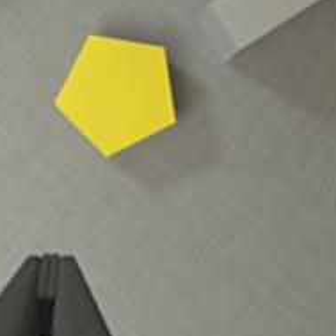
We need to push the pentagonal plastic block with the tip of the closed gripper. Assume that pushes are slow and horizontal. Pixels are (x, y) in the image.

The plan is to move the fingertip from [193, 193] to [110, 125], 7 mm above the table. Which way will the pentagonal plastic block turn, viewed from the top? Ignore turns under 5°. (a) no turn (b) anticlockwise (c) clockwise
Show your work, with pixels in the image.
In the image, it goes mostly left.
The center of mass is at [117, 95].
The push's line passes below the center of mass.
Pushing left, below the center of mass, turns it clockwise.
Answer: c
